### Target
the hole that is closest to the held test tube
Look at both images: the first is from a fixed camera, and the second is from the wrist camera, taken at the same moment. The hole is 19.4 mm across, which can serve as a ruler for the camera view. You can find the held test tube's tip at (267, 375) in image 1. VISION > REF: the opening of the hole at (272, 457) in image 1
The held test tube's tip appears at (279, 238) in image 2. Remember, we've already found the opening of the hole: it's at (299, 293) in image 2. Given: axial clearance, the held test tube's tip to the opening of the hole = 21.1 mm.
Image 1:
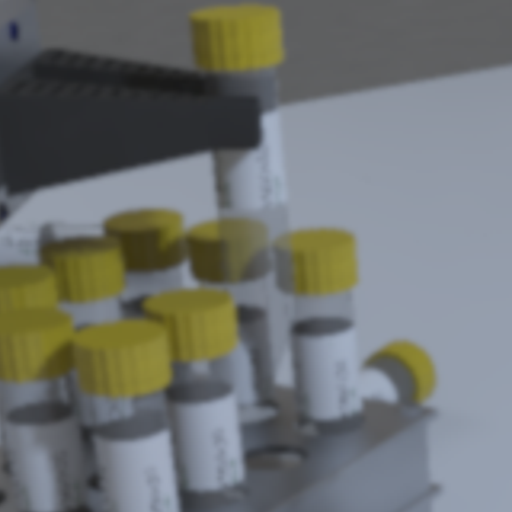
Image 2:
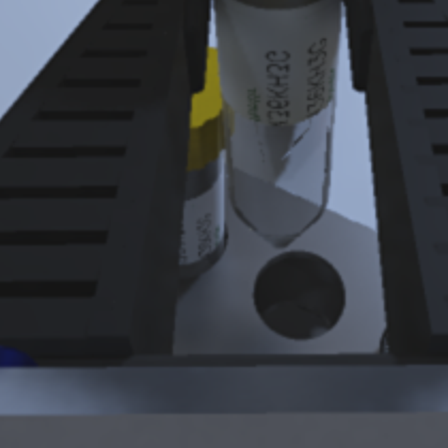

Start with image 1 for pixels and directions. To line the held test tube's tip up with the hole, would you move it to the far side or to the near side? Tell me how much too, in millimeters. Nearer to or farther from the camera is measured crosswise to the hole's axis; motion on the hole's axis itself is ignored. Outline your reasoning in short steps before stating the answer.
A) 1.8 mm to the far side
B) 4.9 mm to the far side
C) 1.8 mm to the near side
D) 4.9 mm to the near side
Image 1: tip at (267, 375), hole at (272, 457)
Image 2: tip at (279, 238), hole at (299, 293)
Let g be the gap along the axis, d the offset away from image 1's camera, and s the offset to the right in image 1
s ≈ 1.0 mm
In image 1 it looks 21.5 mm out along the axis: 0.94 g + 0.35 d = 21.5
In image 2 it looks -5.0 mm across the axis (right is positive): -0.95 d - 0.31 s = -5.0
Solving: g = 21.0 mm, d = 4.9 mm
=> D

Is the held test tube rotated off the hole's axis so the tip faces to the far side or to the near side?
Near side

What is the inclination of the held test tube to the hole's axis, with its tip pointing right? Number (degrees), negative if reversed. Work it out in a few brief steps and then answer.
Tip at (267, 375)
50 mm back along its center line: (250, 184)
If it were straight, that would be at (248, 186)
The difference has a component of 1.3 px right
At about 3.95 px/mm, that's 1.3 / 3.95 = 0.3 mm
Its top leans asin(0.3 / 50) = 0° that way
=> 0

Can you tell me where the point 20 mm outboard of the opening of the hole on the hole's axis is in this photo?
(264, 385)

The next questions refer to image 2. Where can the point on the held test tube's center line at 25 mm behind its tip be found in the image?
(279, 159)

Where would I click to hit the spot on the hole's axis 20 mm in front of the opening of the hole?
(305, 242)

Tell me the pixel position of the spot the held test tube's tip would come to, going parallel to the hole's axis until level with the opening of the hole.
(275, 292)

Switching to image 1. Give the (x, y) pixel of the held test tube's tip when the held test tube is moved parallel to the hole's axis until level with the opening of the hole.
(275, 450)

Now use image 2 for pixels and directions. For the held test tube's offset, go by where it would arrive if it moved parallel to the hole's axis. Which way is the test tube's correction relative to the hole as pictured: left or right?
Right

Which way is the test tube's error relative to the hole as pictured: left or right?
Left
